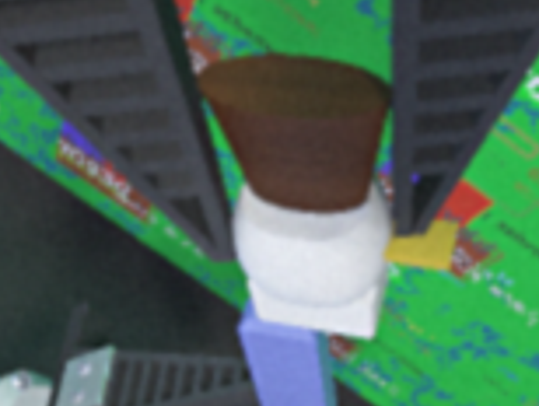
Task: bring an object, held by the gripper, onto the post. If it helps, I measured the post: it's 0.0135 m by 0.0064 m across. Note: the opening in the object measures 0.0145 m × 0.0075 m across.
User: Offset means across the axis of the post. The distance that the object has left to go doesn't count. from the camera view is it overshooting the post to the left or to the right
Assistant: to the right

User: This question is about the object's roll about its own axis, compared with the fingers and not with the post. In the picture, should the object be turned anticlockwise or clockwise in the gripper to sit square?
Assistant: anticlockwise

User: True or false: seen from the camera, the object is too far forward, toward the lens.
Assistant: True

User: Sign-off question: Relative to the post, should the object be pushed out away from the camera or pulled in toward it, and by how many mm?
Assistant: Out away from the camera, 2.6 mm
